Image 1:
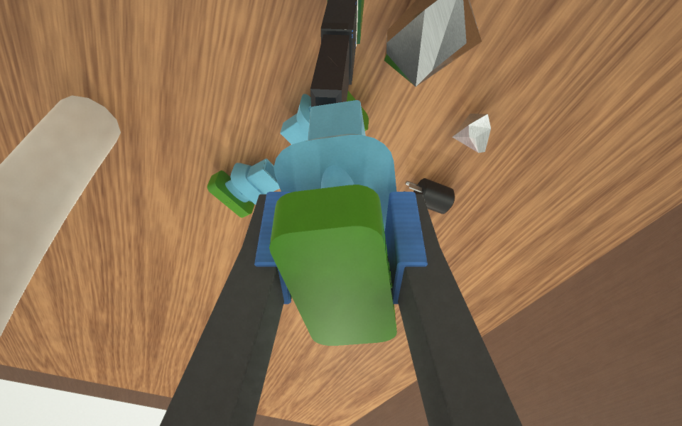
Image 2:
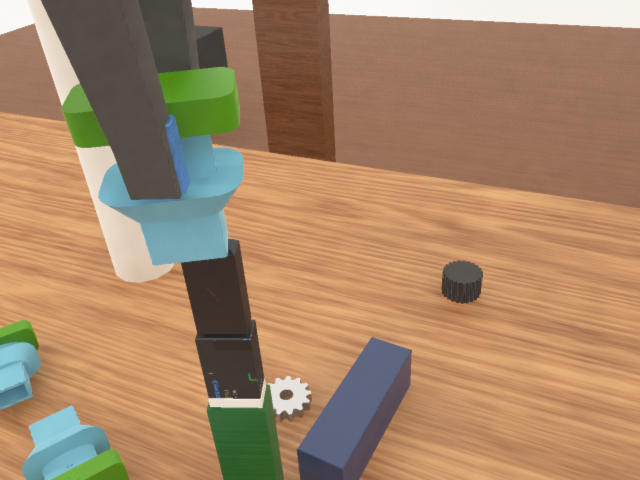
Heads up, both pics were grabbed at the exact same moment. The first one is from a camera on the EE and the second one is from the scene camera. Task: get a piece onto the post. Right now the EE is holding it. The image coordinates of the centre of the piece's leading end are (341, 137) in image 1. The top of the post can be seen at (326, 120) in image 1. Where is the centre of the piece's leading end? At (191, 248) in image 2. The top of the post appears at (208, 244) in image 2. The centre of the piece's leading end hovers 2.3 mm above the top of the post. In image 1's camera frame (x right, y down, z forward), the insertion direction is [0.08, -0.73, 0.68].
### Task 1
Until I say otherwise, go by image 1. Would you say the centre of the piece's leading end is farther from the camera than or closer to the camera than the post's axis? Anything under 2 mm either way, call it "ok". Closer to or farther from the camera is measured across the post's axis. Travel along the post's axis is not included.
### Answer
farther
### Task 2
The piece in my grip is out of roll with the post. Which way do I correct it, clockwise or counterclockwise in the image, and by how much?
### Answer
Clockwise, by 9°.
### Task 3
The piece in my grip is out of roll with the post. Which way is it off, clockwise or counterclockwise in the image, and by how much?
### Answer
Counterclockwise, by 9°.
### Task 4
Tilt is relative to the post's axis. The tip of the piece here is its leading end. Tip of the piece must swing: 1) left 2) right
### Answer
2
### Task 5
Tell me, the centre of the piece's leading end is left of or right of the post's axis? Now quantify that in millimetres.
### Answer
right, 6.8 mm
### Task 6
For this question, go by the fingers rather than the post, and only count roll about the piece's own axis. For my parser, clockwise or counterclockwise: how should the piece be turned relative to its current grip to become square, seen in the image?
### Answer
clockwise
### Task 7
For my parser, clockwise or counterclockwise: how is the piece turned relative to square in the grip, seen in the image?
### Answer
counterclockwise
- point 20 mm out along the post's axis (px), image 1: (320, 153)
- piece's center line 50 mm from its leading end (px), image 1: (341, 237)
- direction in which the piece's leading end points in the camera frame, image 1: [0.00, -0.74, 0.68]
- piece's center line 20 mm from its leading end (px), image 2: (181, 209)
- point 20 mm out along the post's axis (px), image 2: (200, 204)
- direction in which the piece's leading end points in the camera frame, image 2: [0.07, 0.78, 0.62]
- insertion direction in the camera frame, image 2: [0.06, 0.82, 0.56]
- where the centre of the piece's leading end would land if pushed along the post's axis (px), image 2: (192, 252)
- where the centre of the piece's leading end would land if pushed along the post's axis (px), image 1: (342, 133)
